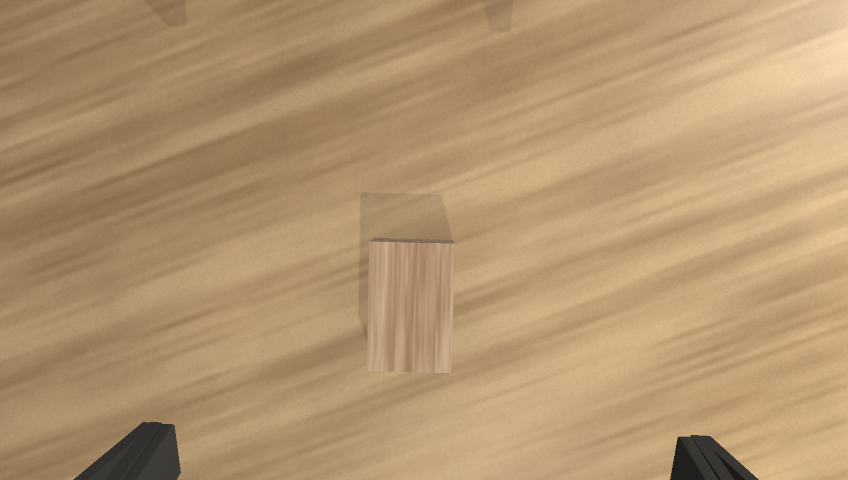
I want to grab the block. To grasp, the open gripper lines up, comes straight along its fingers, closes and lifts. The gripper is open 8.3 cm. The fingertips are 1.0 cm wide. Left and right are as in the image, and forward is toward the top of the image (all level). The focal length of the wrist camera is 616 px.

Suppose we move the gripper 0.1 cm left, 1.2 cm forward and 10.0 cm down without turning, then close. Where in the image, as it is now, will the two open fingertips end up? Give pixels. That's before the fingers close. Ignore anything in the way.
[297, 289] and [549, 294]

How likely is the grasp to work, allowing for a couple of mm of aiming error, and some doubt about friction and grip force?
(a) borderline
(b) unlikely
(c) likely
c

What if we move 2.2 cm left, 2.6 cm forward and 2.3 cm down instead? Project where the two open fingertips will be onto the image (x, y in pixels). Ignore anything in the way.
[114, 274] and [523, 283]

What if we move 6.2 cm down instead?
[272, 355] and [581, 362]
